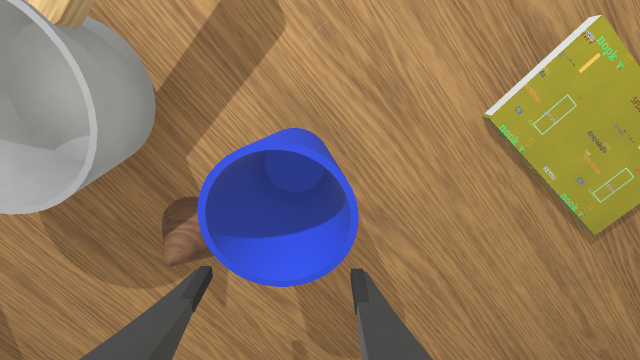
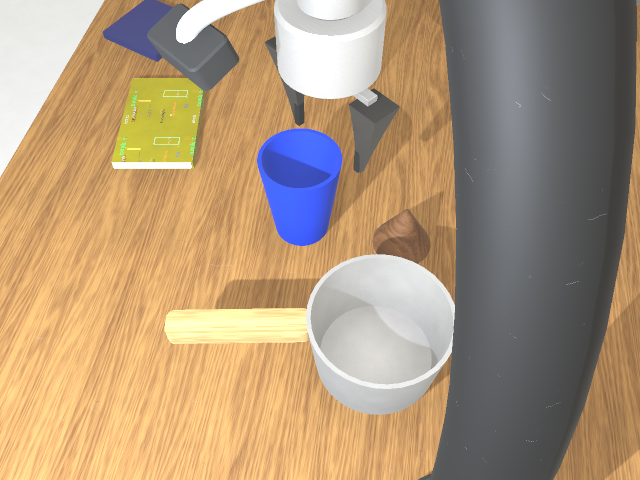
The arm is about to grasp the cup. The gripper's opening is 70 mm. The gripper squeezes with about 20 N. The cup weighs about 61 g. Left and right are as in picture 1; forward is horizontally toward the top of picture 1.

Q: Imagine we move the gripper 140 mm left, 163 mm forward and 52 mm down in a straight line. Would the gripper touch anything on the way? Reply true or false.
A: true
